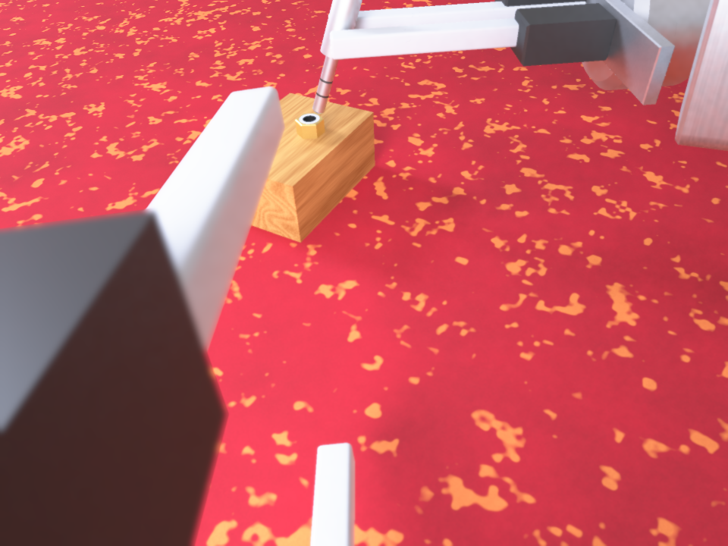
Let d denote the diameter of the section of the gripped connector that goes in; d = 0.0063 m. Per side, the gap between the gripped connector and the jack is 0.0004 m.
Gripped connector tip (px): [318, 111]
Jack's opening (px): [309, 118]
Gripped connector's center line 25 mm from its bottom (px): [330, 64]
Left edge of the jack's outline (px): [302, 119]
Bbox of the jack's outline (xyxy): [302, 115, 316, 122]
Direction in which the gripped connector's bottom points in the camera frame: [-0.28, 0.74, 0.60]
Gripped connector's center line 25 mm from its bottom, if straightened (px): [313, 63]
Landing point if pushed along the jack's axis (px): [318, 118]
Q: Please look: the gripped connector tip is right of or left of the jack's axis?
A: Right
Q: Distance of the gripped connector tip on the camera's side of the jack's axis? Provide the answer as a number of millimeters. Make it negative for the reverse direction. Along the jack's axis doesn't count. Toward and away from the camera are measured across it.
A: 1.0
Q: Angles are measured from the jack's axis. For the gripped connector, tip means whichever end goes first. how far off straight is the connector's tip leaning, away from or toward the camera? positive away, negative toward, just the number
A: -2°
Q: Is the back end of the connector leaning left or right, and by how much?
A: Right, 19°
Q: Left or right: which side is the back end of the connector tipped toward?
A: Right
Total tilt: 19°
